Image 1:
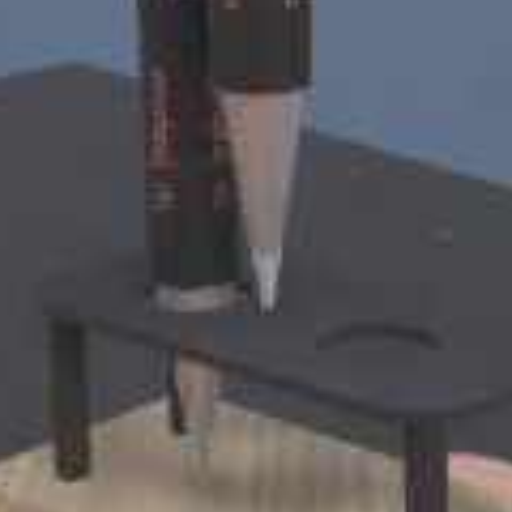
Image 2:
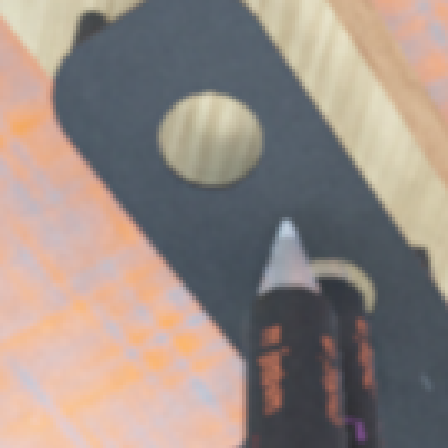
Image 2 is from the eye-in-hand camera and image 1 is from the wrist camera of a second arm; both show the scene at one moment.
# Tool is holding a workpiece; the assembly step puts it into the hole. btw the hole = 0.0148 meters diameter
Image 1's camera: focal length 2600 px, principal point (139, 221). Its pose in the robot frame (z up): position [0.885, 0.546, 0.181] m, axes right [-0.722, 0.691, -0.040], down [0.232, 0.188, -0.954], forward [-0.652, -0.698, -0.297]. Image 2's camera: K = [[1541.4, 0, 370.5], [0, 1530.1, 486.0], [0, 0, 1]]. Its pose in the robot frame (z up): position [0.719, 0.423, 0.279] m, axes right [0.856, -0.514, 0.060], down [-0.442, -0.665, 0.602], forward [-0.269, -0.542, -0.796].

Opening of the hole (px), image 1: (377, 344)
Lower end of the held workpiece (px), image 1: (267, 305)
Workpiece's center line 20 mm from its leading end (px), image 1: (263, 151)
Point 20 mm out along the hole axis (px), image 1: (375, 187)
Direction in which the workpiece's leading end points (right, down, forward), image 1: [0.04, 0.95, 0.30]
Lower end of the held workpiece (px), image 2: (286, 223)
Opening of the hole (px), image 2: (211, 143)
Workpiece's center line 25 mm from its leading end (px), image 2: (290, 310)
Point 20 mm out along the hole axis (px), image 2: (207, 206)
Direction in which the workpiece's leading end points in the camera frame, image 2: [-0.06, -0.60, 0.80]
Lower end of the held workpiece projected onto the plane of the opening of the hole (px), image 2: (286, 216)
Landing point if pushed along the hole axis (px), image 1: (268, 322)
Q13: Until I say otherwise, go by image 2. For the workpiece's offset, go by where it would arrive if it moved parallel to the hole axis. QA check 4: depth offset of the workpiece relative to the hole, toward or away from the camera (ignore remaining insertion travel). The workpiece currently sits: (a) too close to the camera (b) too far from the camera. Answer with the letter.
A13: b
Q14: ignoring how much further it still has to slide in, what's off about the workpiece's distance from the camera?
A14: it's too far
